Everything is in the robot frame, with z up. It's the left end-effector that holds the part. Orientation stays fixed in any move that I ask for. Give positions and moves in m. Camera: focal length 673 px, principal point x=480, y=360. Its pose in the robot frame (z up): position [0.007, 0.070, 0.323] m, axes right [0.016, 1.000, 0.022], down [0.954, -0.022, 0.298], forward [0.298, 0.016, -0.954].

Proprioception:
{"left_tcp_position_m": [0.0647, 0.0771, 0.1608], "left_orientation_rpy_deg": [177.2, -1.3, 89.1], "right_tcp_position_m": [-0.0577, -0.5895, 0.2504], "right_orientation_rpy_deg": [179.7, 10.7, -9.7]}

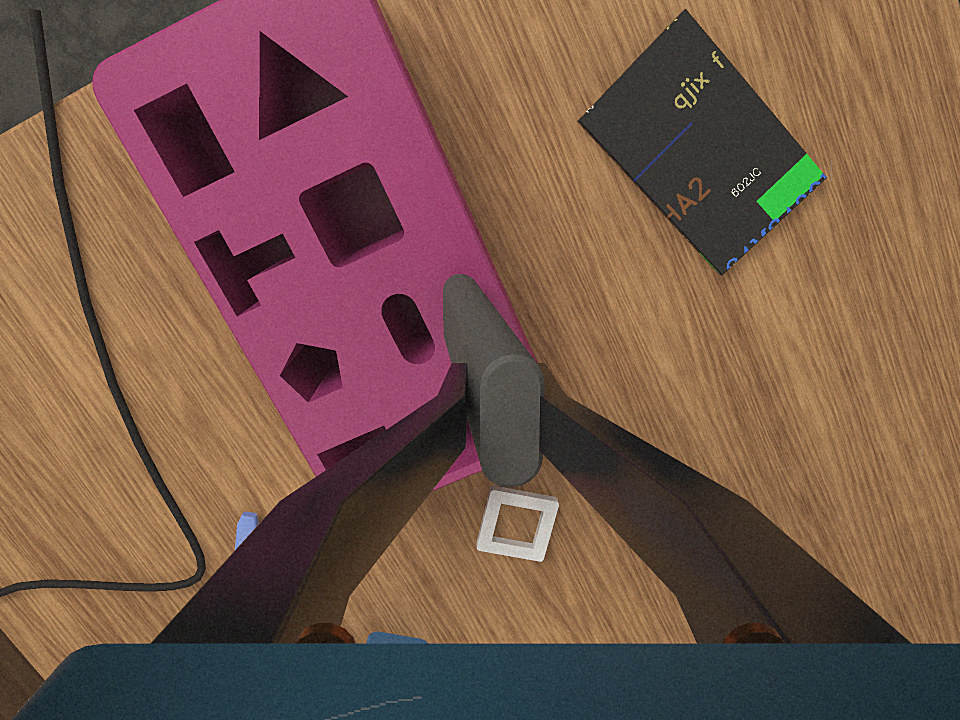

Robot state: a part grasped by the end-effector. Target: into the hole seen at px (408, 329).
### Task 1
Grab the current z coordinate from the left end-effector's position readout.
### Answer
0.1608
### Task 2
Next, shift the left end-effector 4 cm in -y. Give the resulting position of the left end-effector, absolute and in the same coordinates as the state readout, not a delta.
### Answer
[0.0647, 0.0371, 0.1608]
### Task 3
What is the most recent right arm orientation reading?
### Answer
[179.7, 10.7, -9.7]
